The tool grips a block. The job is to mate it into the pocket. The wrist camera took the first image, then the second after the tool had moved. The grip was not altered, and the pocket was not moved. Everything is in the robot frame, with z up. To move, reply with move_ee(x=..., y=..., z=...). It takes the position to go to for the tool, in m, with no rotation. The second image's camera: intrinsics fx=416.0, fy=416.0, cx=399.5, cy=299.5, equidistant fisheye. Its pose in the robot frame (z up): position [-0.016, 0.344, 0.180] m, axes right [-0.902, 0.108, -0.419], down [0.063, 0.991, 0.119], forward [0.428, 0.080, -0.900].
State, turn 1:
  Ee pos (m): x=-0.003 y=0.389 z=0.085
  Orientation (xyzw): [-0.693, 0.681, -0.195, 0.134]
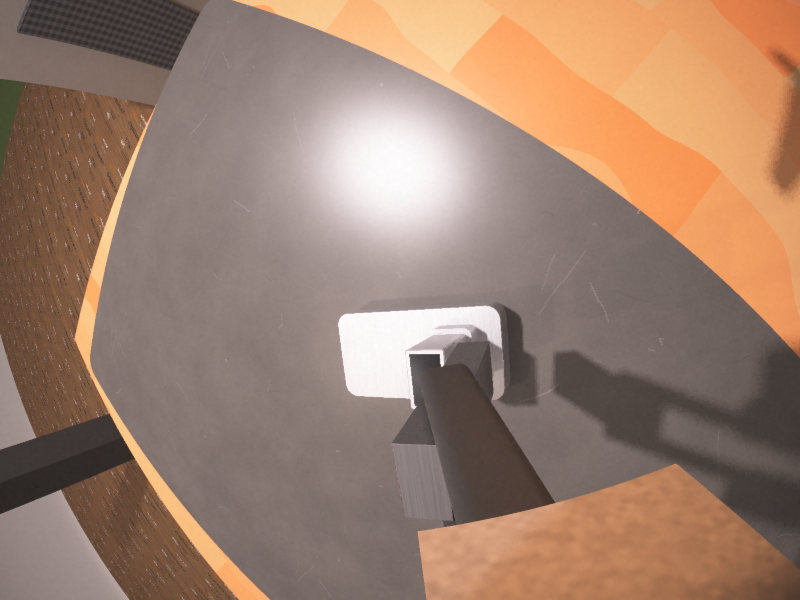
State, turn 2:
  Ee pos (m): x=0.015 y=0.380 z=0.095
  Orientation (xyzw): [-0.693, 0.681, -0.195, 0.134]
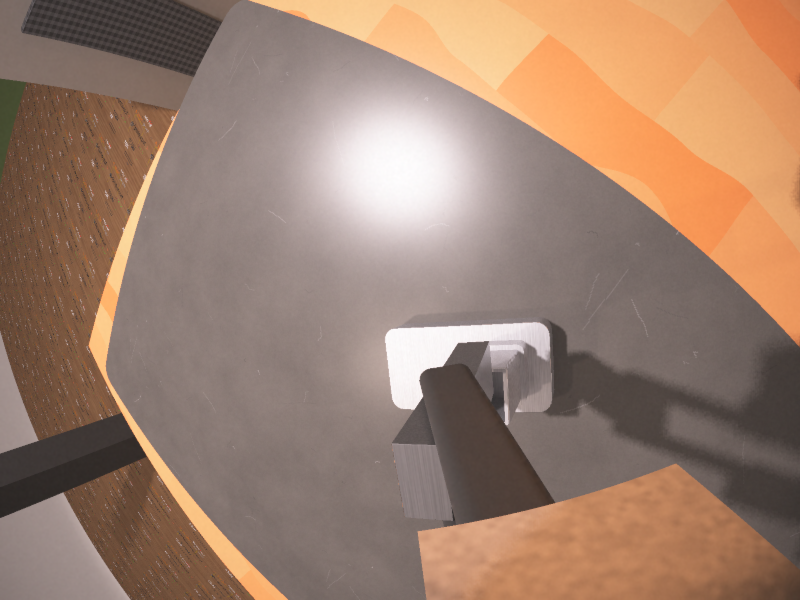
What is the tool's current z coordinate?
0.095
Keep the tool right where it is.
move_ee(x=0.015, y=0.380, z=0.095)
